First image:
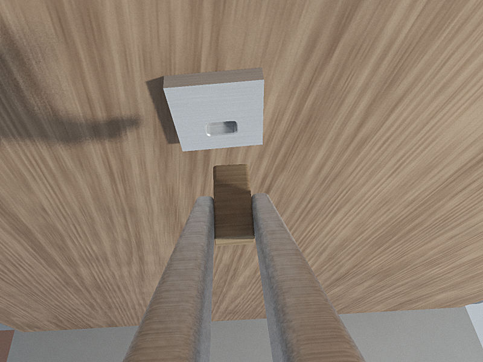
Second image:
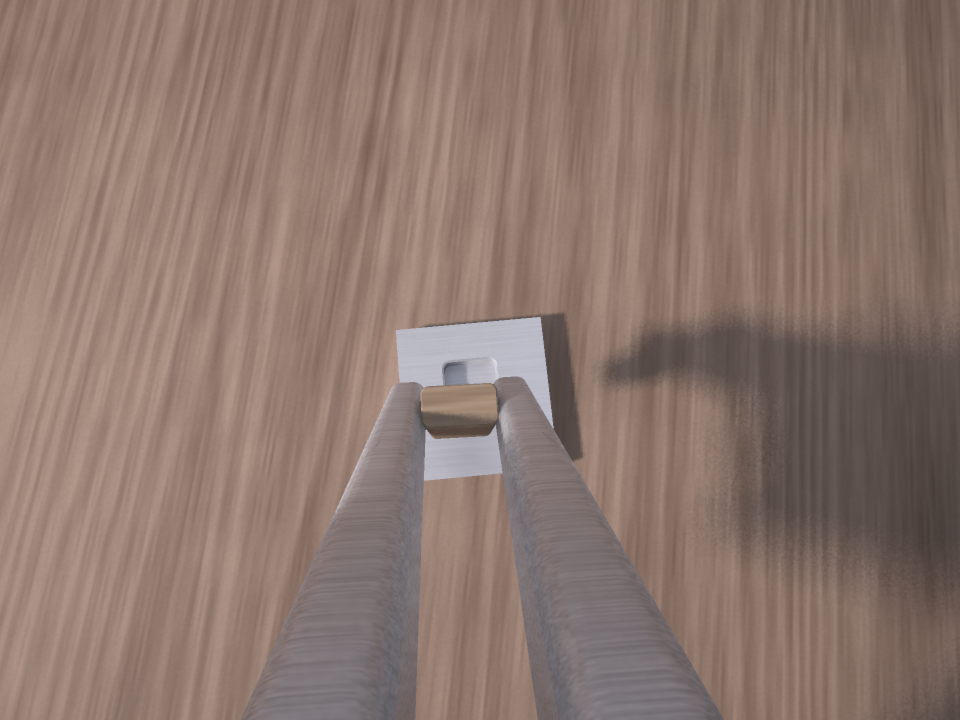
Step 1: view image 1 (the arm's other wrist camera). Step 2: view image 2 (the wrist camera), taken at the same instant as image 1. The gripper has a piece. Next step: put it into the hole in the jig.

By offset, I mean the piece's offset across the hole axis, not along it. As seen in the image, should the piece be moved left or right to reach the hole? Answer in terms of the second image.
Right
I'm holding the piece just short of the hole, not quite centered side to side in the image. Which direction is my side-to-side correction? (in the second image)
Rightward.
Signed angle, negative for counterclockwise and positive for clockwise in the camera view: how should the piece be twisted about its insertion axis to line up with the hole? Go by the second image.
-2°
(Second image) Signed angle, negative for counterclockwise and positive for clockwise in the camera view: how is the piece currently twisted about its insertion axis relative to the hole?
2°
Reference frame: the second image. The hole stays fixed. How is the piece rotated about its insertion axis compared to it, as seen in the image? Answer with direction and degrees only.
clockwise 2 degrees
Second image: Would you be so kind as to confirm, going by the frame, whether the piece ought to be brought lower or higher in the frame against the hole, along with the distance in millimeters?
Higher, 14 mm
